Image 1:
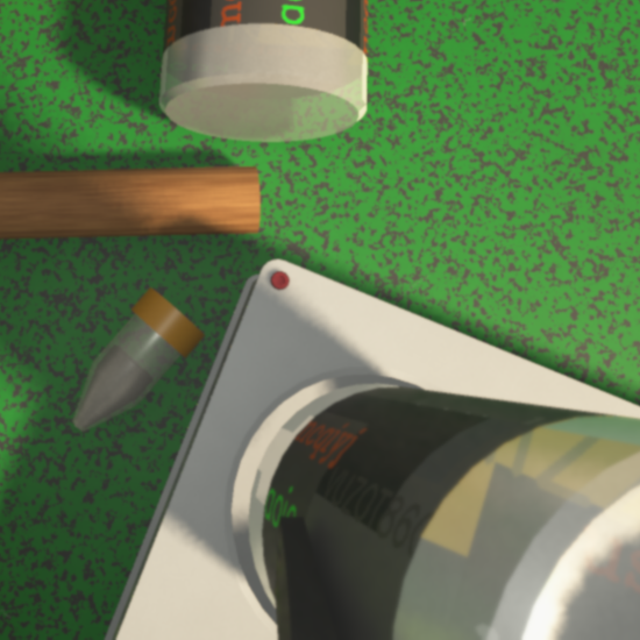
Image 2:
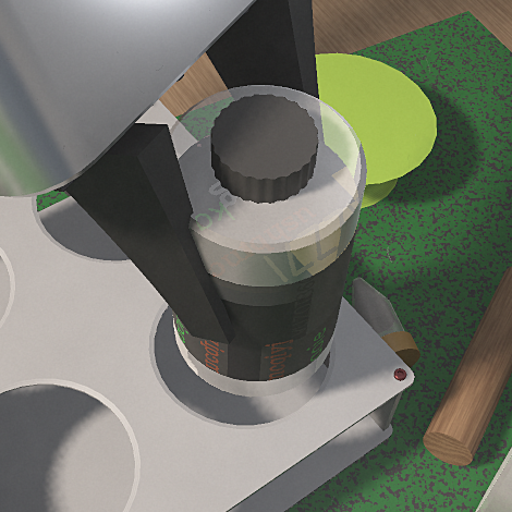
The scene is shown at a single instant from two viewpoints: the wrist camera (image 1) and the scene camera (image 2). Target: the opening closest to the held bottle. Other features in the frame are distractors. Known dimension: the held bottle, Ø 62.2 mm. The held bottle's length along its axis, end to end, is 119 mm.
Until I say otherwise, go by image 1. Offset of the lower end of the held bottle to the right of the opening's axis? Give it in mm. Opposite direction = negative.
-2.3

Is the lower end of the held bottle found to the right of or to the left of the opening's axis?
Left

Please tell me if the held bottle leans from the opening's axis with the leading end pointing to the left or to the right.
Left

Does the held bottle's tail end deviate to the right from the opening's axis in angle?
Yes

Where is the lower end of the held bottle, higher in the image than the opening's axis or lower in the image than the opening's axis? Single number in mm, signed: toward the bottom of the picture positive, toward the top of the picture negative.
-2.8

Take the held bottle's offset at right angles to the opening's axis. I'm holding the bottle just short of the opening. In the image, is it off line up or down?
up
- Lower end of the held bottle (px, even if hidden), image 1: (376, 519)
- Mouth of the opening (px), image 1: (371, 518)
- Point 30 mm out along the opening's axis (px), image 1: (408, 550)
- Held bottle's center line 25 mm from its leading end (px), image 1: (422, 547)
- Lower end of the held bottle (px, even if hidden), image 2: (254, 324)
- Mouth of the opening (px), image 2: (242, 344)
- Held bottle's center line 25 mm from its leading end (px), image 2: (256, 293)
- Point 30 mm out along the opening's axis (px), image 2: (247, 302)
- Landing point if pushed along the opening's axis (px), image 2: (251, 343)
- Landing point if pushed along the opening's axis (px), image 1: (362, 506)
